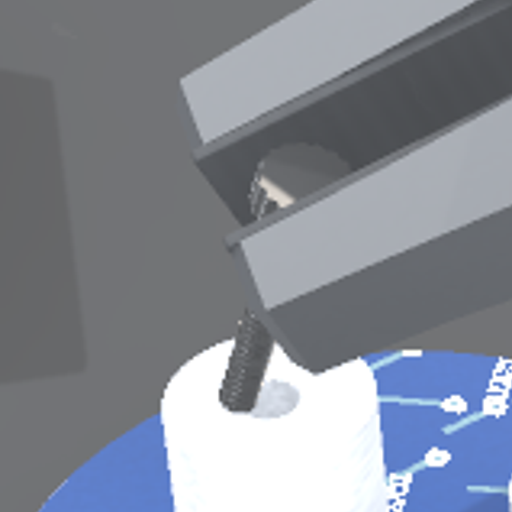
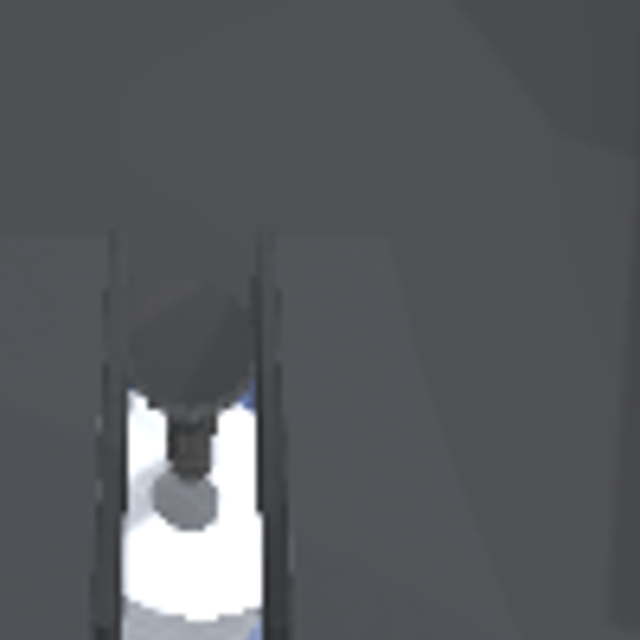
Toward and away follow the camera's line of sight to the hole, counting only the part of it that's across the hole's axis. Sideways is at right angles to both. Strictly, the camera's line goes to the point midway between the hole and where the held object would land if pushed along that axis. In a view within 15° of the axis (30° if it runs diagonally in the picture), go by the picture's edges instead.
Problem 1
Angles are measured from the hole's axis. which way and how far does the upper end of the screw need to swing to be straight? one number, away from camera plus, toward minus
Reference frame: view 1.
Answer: +12°
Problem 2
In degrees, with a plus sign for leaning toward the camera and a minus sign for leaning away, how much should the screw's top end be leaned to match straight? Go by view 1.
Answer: -12°
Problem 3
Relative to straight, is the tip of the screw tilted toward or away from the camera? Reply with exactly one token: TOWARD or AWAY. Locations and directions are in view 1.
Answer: AWAY
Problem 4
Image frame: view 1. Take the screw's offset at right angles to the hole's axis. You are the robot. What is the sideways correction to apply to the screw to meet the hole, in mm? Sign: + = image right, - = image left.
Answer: +2.4 mm
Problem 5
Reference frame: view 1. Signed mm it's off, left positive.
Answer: 2.4 mm
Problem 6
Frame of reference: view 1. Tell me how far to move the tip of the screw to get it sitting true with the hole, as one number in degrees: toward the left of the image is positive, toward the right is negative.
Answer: -16°
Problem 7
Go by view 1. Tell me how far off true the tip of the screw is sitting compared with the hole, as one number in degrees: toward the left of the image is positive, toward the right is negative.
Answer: 16°
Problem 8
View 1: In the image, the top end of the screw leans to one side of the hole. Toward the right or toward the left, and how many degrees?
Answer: Toward the right, 16°
